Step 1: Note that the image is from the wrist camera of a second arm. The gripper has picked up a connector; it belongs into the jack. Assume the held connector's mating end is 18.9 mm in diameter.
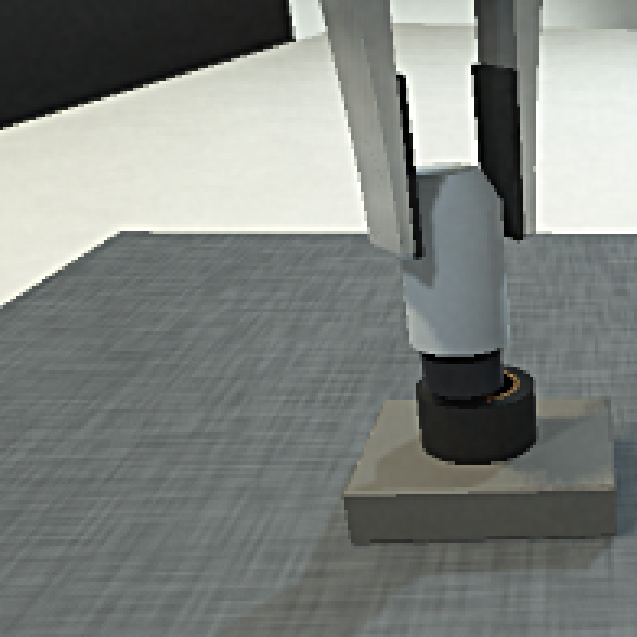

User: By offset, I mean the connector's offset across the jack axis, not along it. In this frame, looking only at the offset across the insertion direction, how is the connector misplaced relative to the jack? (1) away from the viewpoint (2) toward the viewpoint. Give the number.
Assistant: 2
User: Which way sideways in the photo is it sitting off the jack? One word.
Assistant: left
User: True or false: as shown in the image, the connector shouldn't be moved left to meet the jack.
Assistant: True
